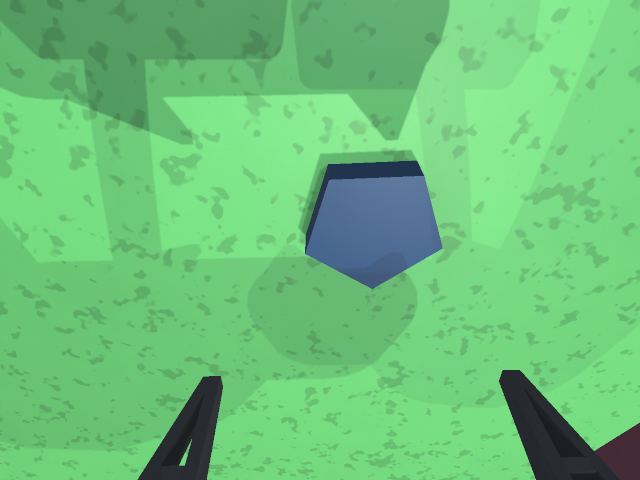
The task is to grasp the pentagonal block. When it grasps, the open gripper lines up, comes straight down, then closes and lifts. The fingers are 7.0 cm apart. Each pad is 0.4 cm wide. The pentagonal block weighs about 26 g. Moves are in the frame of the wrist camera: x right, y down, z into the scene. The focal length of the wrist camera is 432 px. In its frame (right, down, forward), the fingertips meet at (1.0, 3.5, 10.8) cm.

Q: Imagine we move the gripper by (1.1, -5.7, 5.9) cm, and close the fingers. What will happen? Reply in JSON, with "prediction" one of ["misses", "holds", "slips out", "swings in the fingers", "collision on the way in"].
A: {"prediction": "holds"}

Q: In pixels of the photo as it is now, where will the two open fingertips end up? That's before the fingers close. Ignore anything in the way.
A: (284, 184) and (464, 180)
